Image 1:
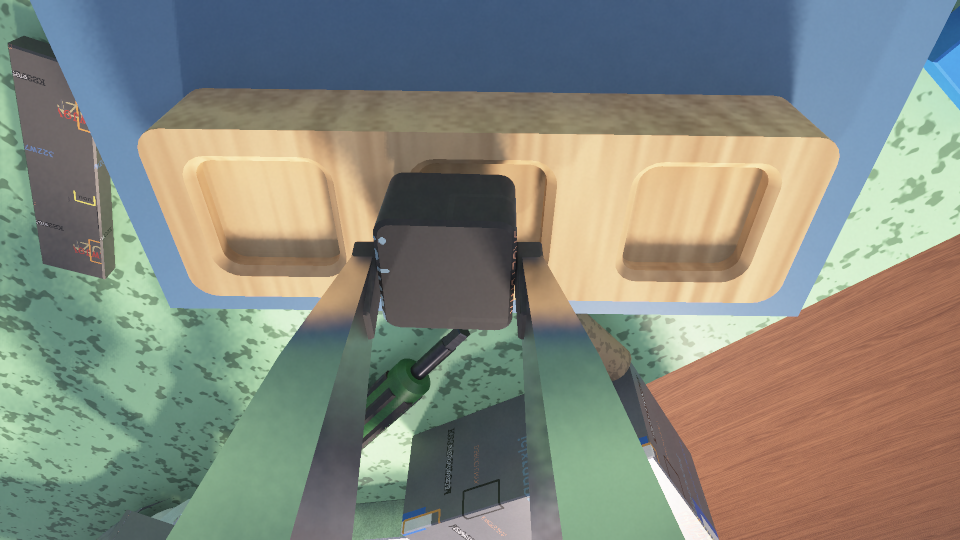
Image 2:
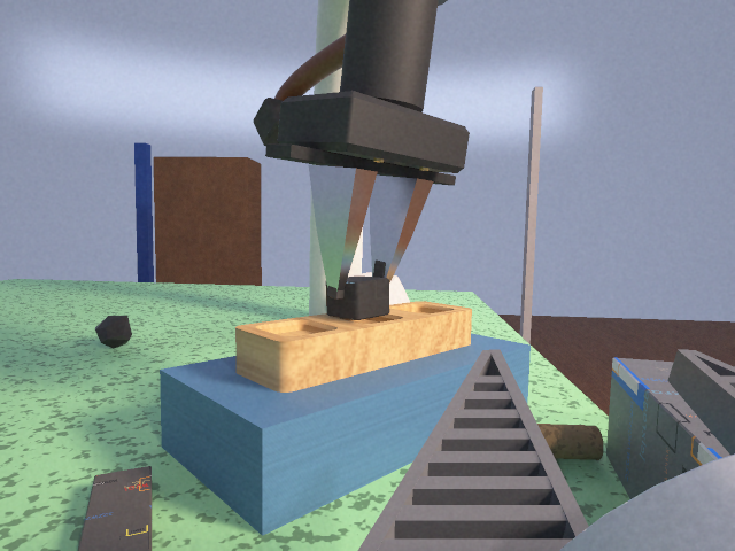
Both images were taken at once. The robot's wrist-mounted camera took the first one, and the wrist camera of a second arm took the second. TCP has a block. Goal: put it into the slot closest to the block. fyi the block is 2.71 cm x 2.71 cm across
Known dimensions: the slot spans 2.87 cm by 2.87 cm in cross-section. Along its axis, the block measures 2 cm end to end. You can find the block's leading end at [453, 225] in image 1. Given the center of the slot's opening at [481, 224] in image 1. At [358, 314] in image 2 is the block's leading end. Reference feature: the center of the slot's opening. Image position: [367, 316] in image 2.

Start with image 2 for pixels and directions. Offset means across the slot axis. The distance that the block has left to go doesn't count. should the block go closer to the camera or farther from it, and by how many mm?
farther from the camera, 4.0 mm
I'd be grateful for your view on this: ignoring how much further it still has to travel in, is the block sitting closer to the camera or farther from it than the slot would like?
closer
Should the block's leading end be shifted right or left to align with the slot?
right
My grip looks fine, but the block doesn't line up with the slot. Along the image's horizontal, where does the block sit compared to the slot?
To the left of it.
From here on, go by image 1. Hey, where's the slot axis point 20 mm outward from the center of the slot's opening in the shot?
[480, 279]
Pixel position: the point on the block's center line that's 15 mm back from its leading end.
[447, 265]
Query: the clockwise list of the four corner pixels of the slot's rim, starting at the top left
[415, 167], [549, 169], [539, 273], [422, 272]
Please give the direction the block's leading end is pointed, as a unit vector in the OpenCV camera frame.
[0.03, -0.60, 0.80]
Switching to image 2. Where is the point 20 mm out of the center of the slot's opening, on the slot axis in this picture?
[367, 281]
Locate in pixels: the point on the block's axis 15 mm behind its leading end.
[357, 288]
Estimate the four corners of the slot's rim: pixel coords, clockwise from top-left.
[331, 315], [367, 310], [402, 317], [366, 323]
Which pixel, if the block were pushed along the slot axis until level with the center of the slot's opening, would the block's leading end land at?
[358, 317]
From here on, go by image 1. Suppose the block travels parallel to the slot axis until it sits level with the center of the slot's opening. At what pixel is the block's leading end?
[453, 221]
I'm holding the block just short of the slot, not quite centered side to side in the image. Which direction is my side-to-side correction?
Rightward.
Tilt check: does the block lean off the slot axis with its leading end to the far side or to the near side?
far side
